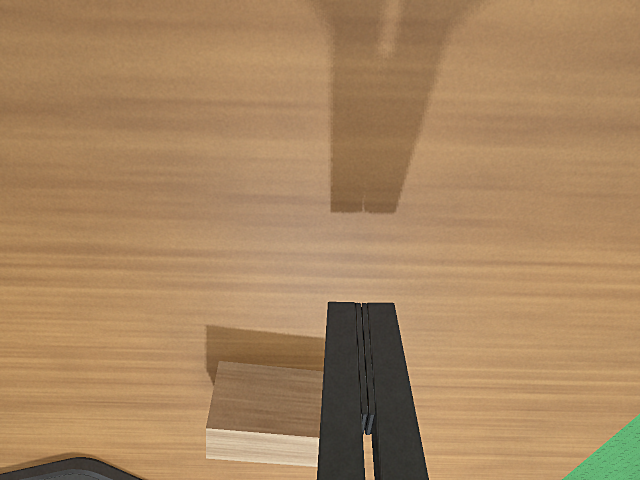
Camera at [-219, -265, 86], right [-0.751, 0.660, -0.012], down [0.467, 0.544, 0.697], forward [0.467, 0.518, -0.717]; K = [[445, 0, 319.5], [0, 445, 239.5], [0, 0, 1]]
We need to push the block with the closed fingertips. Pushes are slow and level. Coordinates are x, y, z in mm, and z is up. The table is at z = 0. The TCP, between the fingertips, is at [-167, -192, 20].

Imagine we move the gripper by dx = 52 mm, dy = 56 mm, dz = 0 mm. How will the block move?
It slides, and turns clockwise by about 30° (seen from above).

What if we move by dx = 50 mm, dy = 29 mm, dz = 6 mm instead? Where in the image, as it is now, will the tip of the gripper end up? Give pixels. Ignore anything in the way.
[291, 431]

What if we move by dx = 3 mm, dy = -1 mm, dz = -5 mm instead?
[347, 304]

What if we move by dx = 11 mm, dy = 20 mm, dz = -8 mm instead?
[369, 338]
